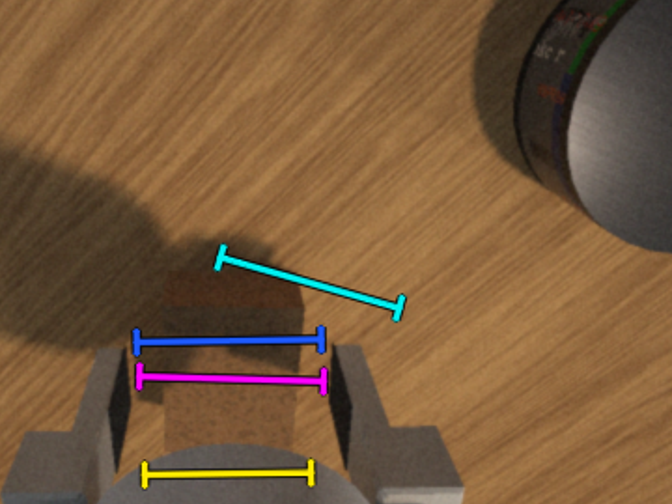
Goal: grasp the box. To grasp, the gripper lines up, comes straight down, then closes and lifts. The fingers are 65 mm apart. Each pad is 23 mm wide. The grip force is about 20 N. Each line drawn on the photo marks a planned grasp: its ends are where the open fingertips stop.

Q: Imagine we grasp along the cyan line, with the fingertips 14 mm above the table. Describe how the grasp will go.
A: It slips out as the fingers close.
